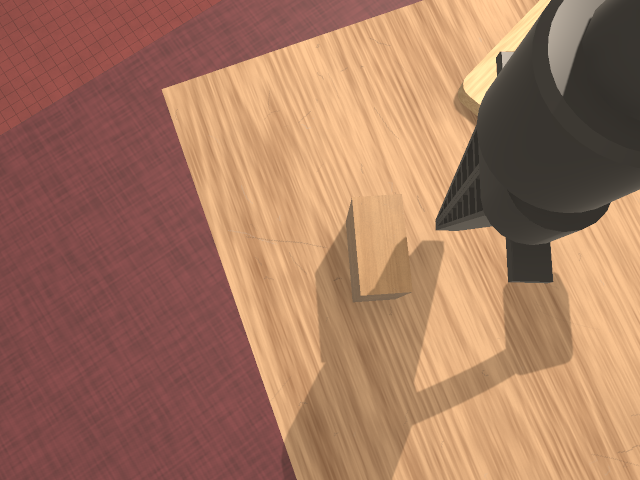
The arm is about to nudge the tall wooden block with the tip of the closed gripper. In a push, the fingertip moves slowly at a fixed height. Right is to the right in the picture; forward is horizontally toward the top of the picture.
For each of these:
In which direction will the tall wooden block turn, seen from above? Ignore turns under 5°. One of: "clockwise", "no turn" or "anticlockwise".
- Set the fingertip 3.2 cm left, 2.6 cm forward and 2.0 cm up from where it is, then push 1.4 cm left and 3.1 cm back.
no turn
